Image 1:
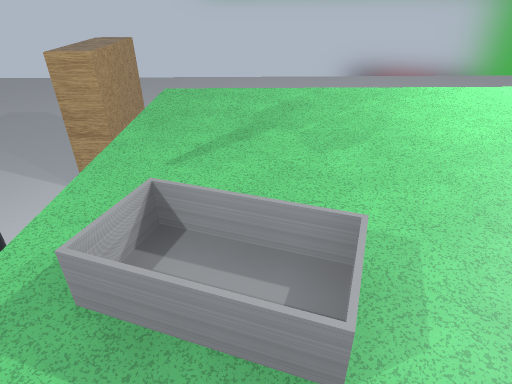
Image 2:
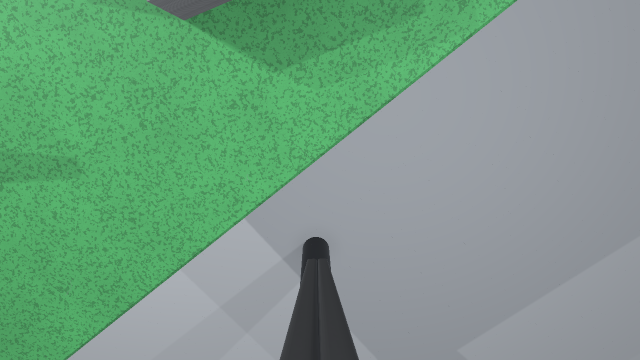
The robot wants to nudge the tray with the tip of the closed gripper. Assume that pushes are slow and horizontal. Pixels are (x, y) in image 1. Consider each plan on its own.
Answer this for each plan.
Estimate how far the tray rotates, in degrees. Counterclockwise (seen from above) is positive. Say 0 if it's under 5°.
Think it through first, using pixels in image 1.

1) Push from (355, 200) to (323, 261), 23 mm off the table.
Center of mass: (224, 267)
Looking along the push, its line passes 55 mm left of the center of mass.
Pushing on the left turns it clockwise.
Answer: -16

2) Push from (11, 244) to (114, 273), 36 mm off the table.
Center of mass: (224, 267)
Looking along the push, its line passes 43 mm right of the center of mass.
Pushing on the right turns it counterclockwise.
Answer: 12

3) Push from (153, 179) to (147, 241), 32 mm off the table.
Center of mass: (224, 267)
Looking along the push, its line passes 45 mm right of the center of mass.
Pushing on the right turns it counterclockwise.
Answer: 31

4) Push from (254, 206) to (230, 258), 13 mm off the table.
Center of mass: (224, 267)
The line of the push goes through the center of mass.
That leaves almost no lever to turn it.
Answer: 0

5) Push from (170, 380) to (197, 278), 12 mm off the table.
Center of mass: (224, 267)
Looking along the push, its line passes 16 mm left of the center of mass.
Pushing on the left turns it clockwise.
Answer: -19
